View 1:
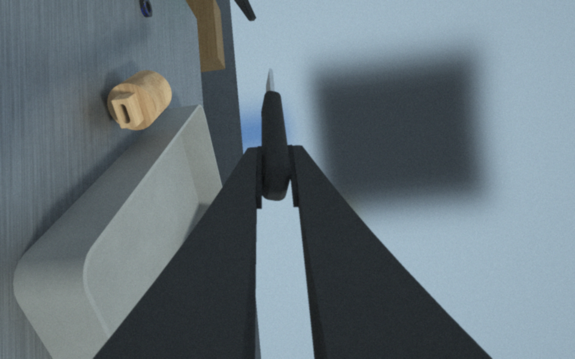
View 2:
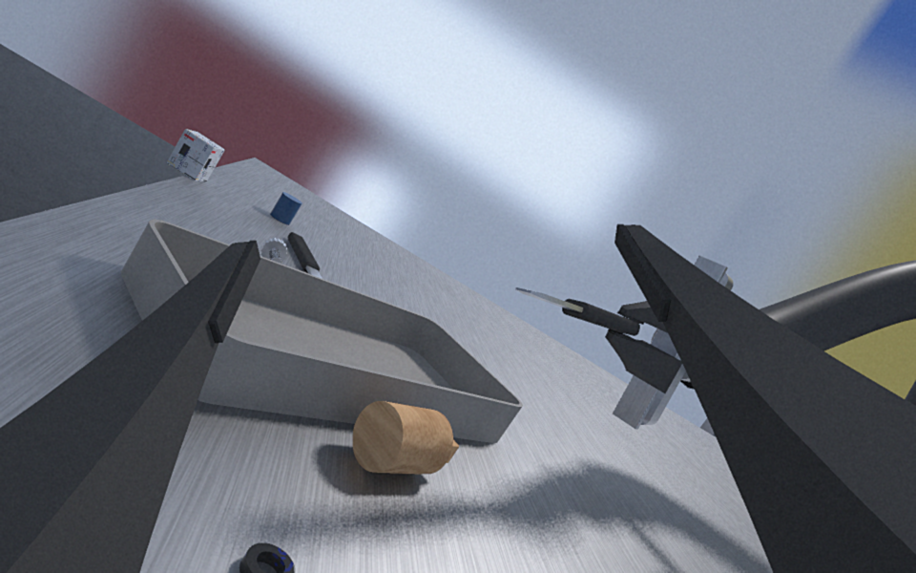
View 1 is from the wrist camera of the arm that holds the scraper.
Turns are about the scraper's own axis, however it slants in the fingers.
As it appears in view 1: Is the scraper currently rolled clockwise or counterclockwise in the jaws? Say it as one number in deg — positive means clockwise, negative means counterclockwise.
14.1
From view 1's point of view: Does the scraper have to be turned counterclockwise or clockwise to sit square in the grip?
Counterclockwise
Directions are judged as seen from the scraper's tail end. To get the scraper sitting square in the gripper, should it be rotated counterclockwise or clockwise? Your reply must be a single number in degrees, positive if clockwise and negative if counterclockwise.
-14.1
